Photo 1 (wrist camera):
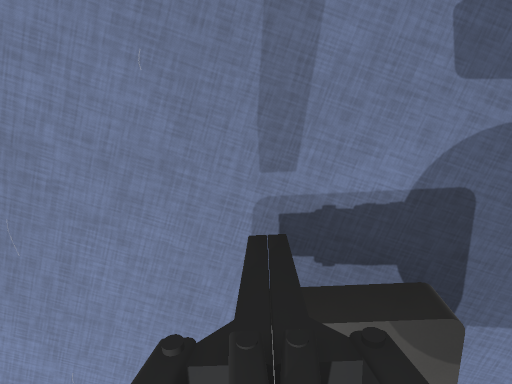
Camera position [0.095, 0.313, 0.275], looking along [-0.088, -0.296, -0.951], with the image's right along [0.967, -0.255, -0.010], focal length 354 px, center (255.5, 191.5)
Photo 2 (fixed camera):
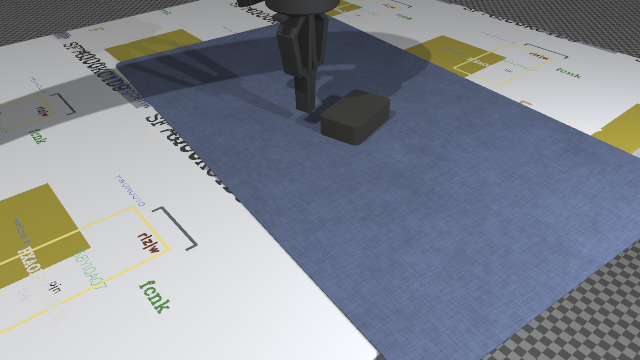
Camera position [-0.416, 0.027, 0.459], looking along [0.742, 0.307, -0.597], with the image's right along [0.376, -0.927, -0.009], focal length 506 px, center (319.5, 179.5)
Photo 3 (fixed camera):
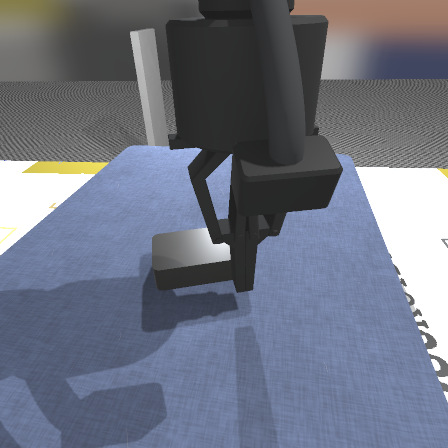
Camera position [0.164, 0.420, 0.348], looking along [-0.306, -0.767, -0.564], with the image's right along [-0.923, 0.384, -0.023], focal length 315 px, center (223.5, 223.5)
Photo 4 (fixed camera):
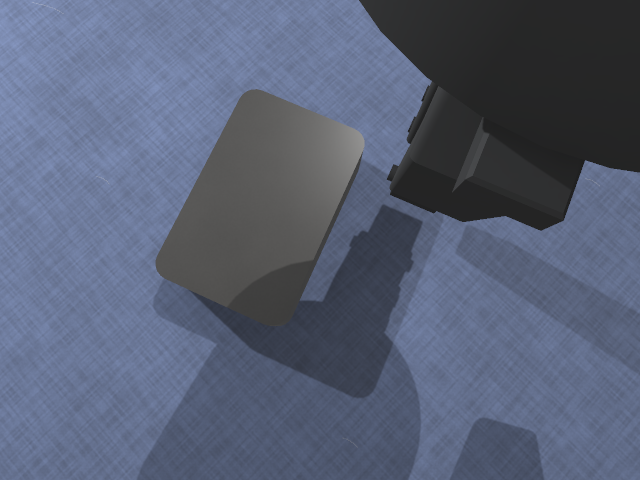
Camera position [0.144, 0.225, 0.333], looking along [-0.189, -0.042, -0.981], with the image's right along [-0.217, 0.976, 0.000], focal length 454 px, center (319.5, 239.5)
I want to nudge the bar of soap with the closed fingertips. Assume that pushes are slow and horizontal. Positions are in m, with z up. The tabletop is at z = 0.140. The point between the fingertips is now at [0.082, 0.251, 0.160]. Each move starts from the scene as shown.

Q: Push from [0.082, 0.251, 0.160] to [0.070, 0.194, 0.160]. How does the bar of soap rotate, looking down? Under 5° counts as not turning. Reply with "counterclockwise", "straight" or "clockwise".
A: counterclockwise

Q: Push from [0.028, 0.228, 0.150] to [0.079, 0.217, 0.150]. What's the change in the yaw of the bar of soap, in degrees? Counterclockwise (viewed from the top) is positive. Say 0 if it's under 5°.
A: -7

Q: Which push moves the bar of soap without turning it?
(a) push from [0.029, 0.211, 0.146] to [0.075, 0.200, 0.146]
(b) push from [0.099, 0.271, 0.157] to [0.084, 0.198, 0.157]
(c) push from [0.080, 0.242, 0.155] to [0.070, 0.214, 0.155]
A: (a)

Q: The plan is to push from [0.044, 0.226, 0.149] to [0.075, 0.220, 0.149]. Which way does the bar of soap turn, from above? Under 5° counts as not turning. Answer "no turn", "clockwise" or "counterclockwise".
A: clockwise

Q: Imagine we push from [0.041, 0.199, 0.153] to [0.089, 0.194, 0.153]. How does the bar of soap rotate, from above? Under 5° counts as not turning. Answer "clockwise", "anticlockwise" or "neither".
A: neither

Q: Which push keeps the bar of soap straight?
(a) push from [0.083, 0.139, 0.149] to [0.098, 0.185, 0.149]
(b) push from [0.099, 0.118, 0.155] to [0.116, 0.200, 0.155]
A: (a)

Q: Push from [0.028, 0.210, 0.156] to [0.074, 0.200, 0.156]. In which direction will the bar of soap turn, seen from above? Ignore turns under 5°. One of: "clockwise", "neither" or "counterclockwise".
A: neither

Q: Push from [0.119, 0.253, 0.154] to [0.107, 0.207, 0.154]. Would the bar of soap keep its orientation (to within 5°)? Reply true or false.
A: true

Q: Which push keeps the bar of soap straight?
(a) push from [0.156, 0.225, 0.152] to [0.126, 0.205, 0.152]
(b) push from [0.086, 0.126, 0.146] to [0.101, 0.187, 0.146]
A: (b)

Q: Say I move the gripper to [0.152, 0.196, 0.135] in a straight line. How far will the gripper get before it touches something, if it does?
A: About 0.039 m
